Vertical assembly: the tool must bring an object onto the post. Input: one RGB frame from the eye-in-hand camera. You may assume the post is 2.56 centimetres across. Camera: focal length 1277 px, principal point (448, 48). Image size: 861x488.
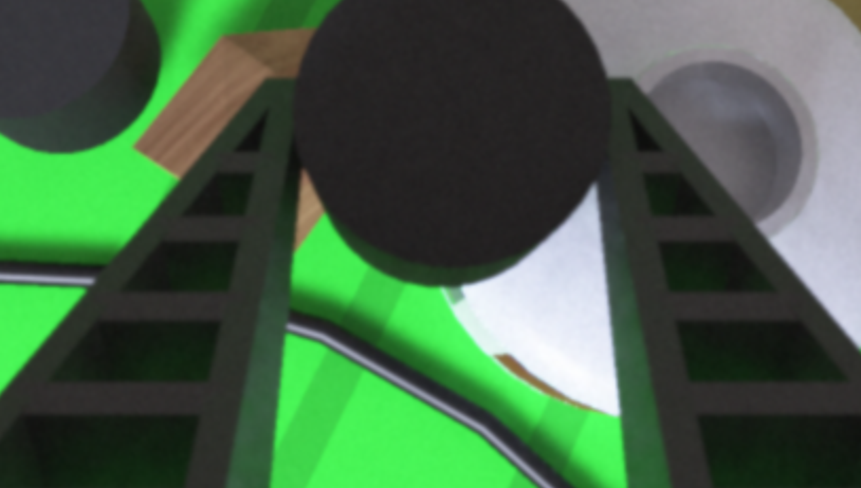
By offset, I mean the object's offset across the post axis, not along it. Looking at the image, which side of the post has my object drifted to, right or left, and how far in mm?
Left, 33.6 mm
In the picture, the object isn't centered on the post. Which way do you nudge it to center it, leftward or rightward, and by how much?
Rightward, 33.6 mm
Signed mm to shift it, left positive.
-33.6 mm
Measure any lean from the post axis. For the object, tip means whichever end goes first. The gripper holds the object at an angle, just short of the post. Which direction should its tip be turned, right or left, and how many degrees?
Left, 2 degrees
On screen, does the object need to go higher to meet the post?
Yes
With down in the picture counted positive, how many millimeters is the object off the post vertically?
2.4 mm
